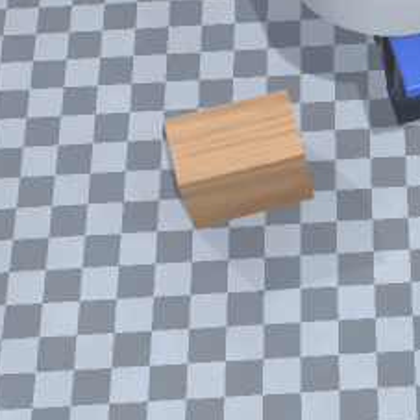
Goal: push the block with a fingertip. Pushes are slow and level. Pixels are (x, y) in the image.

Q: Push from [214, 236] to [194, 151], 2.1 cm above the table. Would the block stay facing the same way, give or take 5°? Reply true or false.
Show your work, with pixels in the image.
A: In the image, it goes mostly up.
The center of mass is at [240, 159].
The push's line passes left of the center of mass.
Pushing up, left of the center of mass, turns it clockwise.
Answer: false
